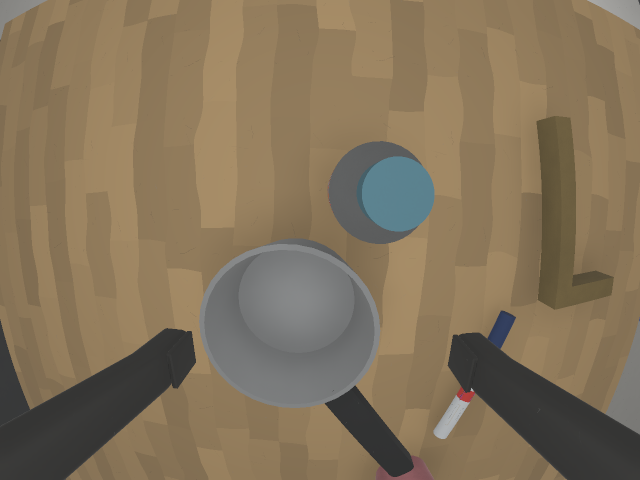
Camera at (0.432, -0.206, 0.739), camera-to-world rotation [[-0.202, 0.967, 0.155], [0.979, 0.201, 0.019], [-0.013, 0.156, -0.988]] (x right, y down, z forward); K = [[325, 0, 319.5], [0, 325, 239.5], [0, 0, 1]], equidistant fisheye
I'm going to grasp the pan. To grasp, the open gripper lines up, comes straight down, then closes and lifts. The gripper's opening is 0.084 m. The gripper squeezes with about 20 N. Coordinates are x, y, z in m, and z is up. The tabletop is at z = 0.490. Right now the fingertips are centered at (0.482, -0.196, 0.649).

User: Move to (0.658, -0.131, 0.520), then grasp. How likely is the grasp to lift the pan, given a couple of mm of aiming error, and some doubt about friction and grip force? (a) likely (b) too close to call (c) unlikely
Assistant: c

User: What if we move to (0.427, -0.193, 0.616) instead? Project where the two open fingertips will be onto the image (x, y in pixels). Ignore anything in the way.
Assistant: (250, 183) and (463, 188)

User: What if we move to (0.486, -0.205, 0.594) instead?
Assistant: (218, 299) and (390, 302)

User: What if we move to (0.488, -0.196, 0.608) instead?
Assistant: (226, 318) and (414, 320)

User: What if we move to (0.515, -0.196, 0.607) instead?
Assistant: (222, 366) and (397, 371)

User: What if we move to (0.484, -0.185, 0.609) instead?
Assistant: (250, 317) and (438, 318)

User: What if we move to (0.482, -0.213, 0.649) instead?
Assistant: (151, 333) and (404, 344)

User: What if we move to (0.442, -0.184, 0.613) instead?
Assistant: (266, 224) and (470, 228)

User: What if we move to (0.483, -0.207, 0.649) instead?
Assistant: (166, 341) and (420, 350)
